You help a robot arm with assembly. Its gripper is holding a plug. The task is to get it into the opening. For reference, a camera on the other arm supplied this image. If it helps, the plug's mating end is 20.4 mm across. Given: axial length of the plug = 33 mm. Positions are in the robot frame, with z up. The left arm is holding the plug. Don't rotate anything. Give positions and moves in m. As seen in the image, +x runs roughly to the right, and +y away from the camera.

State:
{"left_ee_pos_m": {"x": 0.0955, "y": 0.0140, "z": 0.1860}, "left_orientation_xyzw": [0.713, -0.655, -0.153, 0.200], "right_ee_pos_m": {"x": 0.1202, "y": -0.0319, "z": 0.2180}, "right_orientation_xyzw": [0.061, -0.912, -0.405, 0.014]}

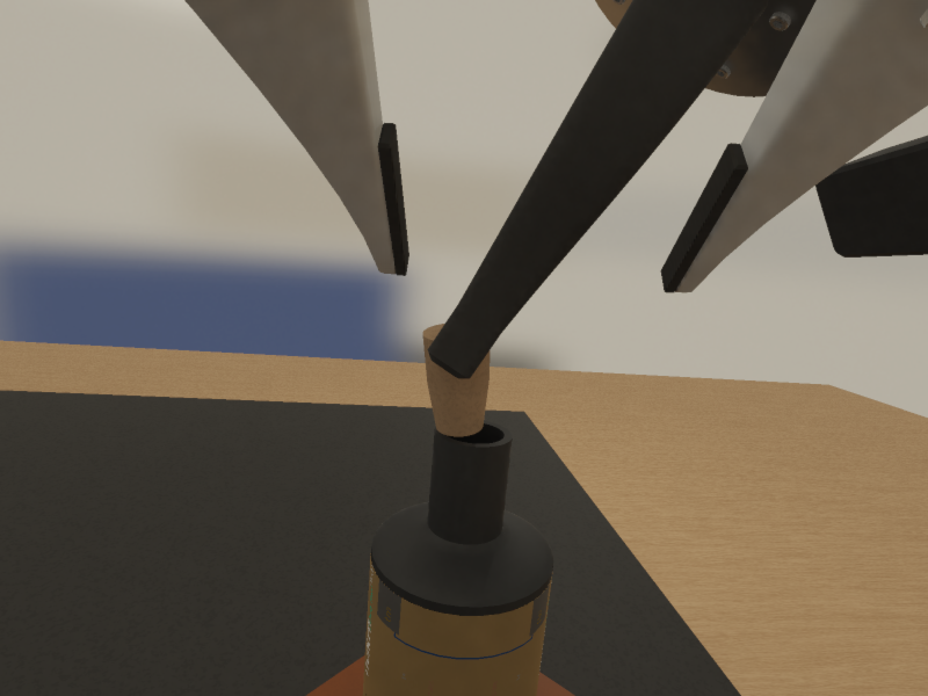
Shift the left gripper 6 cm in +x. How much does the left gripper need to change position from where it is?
{"x": 0.0600, "y": 0.0000, "z": 0.0000}
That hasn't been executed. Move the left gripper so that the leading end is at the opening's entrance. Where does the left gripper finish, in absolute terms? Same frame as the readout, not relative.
{"x": 0.1003, "y": 0.0154, "z": 0.1837}
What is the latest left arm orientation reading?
[0.713, -0.655, -0.153, 0.200]
